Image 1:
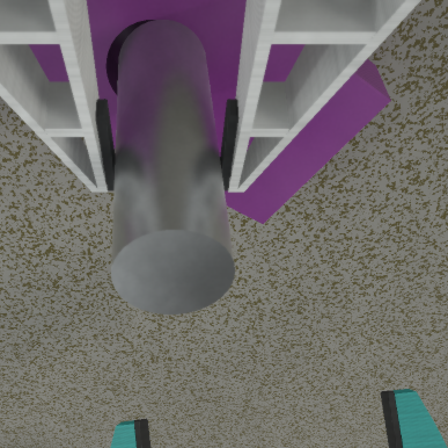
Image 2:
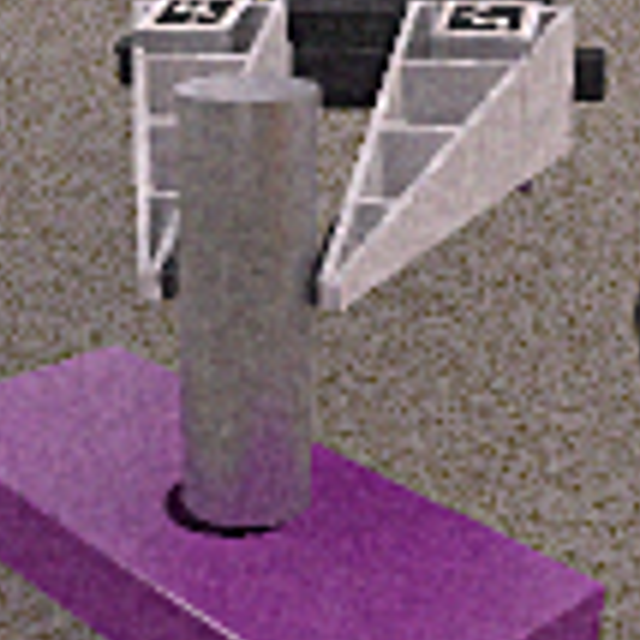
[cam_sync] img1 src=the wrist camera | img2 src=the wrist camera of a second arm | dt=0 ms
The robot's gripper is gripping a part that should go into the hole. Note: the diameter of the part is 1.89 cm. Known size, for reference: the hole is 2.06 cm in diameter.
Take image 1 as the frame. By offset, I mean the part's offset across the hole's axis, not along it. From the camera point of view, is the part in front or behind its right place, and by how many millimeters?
In front, 1 mm
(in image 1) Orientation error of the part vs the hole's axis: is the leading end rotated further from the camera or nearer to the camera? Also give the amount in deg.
1.1 deg further
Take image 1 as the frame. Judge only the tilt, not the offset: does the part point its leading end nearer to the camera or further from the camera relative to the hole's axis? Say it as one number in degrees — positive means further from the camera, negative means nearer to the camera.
1.1
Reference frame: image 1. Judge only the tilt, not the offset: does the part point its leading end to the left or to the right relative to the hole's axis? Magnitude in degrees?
0.0 deg
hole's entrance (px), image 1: (153, 69)
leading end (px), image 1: (162, 66)
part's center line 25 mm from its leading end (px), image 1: (166, 136)
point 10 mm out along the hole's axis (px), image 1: (154, 96)
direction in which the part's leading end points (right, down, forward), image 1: [-0.04, -0.82, 0.57]
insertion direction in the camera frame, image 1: [-0.04, -0.83, 0.55]
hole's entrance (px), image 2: (232, 501)
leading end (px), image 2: (247, 496)
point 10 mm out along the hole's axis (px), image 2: (231, 440)
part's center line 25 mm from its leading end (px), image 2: (246, 337)
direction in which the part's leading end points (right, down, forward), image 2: [-0.03, 0.88, 0.47]
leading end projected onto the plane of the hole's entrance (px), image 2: (247, 500)
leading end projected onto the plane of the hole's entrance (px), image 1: (162, 64)
